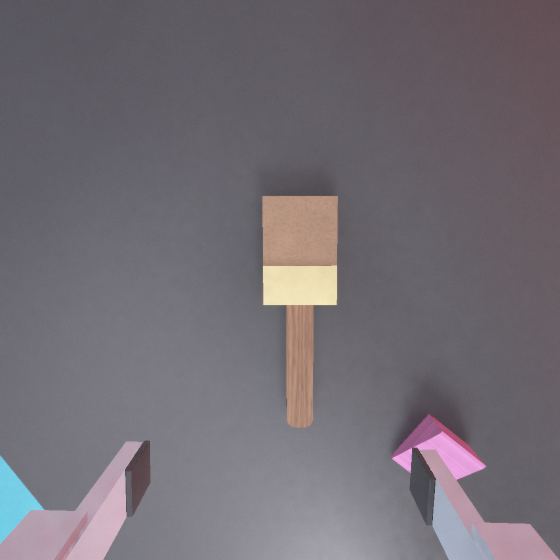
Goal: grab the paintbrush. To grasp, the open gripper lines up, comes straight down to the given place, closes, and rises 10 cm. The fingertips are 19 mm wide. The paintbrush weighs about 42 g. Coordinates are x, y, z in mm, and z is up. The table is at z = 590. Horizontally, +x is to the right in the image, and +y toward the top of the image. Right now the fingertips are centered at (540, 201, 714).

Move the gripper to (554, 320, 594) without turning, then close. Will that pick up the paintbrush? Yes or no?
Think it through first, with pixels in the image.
Open fingertips: (222, 192) and (385, 196)
Their height above the table: 4 mm
Way in: clear.
The fingers overlap it by 8 mm from their tips.
Width at the pads: 48 mm
Once gripped, the pads press on it head-on.
Weight: about 42 g
Center of mass: (299, 292), 62 mm horizontally from the middle of where it's gripped
The pads can hold that.
Answer: Yes

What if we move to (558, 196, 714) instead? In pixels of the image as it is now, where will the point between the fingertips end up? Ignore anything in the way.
(324, 476)

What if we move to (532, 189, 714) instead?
(260, 492)

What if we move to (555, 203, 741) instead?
(321, 505)

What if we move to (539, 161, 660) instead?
(279, 477)
